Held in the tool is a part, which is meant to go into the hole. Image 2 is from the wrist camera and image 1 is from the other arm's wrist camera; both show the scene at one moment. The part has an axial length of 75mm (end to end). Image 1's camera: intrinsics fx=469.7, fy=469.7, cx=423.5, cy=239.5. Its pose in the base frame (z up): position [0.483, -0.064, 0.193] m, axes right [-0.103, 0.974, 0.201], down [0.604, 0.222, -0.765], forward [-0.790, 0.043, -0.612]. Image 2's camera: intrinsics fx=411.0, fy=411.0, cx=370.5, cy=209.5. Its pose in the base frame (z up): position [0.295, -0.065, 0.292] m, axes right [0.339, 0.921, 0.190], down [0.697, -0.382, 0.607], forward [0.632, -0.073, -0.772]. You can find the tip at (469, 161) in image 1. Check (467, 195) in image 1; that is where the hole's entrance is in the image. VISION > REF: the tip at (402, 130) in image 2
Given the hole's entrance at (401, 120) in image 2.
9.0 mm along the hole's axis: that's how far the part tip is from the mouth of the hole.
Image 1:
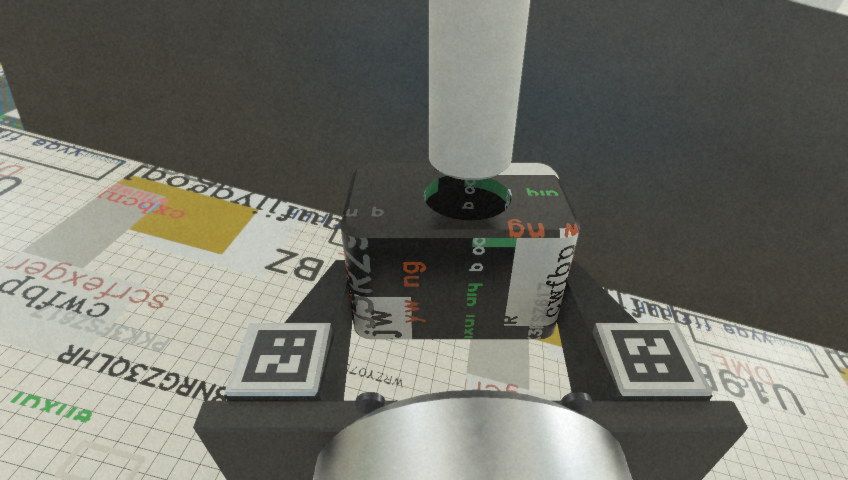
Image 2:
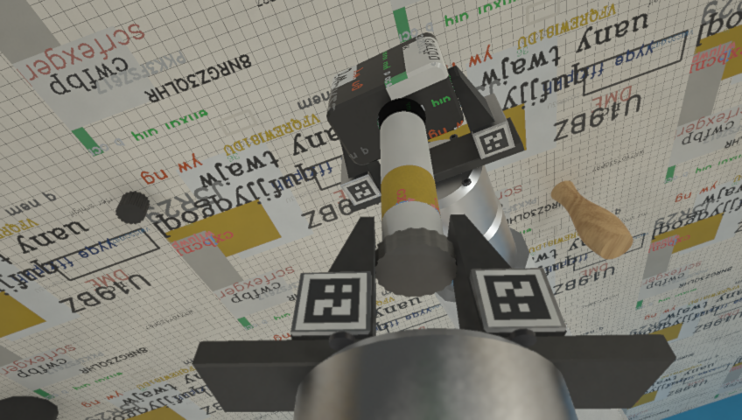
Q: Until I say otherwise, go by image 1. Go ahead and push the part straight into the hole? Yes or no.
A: Yes. It's lined up and straight, so guide it straight in.
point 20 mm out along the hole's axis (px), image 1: (472, 116)
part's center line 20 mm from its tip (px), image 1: (474, 74)
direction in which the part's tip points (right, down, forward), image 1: [0.01, 0.80, 0.60]
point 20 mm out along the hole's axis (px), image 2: (404, 146)
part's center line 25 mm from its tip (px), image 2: (405, 166)
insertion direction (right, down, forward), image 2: [0.00, -0.67, 0.74]
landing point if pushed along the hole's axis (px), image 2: (401, 119)
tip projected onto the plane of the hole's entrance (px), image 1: (467, 194)
